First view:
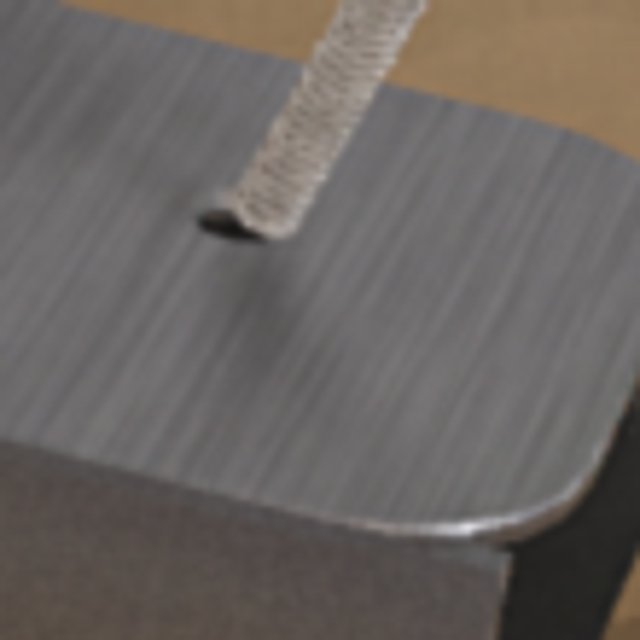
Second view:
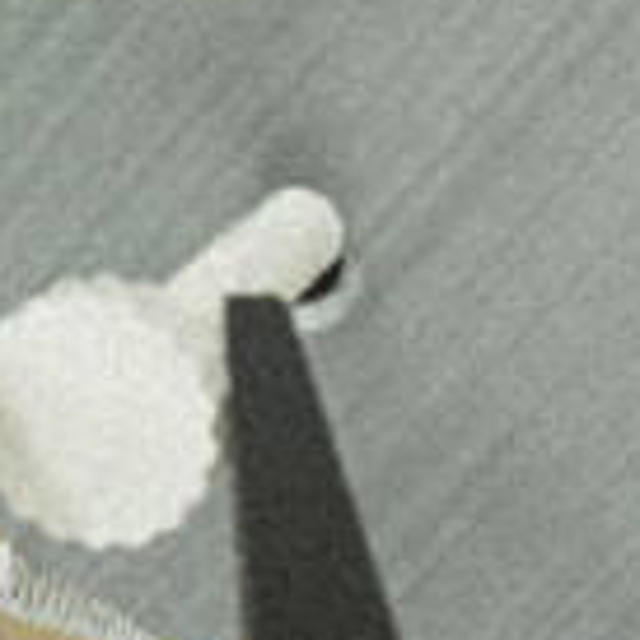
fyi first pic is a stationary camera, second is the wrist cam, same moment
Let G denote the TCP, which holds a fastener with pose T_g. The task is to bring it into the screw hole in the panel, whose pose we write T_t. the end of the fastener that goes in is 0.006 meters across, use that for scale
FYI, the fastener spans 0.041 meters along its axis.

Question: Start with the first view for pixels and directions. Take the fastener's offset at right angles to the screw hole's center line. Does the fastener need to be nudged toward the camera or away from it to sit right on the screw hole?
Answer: Away from it
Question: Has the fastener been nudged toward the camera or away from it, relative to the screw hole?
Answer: Toward it
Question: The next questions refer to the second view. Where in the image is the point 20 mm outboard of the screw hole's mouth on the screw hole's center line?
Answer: [294, 426]
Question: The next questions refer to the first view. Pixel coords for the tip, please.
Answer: [261, 216]
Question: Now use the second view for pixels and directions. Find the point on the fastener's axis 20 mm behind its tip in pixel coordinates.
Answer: [208, 314]
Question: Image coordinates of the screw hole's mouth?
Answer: [298, 274]
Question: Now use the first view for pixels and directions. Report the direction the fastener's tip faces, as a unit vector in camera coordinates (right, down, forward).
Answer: [-0.43, 0.63, 0.64]
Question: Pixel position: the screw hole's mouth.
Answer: [236, 215]
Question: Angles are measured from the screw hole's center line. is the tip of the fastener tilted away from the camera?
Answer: yes
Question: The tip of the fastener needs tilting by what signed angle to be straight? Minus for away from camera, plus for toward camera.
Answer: +4°
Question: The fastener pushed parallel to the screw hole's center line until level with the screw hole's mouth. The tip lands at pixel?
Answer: [257, 242]
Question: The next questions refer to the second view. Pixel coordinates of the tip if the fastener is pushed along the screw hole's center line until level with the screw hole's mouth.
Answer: [300, 213]
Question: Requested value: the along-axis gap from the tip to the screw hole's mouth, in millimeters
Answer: 2.5
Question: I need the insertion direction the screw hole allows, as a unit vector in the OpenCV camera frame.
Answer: [0.07, -0.44, 0.89]
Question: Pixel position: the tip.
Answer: [300, 230]
